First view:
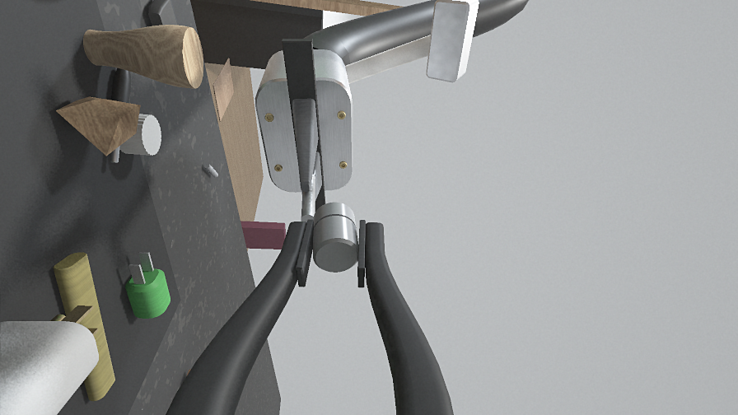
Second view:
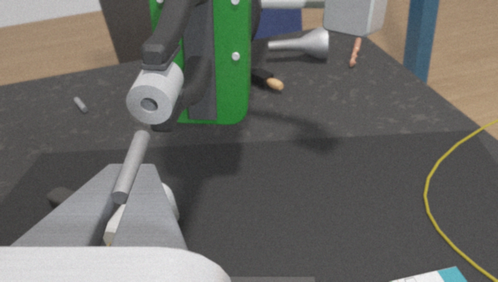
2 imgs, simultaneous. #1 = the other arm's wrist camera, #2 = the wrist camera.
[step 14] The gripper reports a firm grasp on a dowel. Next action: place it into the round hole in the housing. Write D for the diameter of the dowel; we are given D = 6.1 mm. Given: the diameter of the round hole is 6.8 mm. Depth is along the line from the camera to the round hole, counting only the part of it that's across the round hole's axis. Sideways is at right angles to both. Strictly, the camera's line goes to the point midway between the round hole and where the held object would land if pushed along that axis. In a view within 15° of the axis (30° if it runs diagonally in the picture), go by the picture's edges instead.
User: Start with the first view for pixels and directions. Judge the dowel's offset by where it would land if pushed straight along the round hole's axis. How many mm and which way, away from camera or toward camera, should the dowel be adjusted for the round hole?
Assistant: 3.9 mm toward the camera.
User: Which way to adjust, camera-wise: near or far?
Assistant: Near.
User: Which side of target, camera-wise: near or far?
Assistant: Far.
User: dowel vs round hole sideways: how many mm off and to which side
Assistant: 11.4 mm, left
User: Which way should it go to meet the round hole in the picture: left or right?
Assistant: Right
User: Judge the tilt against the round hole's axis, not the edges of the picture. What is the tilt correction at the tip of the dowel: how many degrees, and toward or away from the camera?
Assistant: 4° toward the camera
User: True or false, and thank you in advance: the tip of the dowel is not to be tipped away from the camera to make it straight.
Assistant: True
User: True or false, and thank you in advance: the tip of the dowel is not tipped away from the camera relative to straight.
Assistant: False
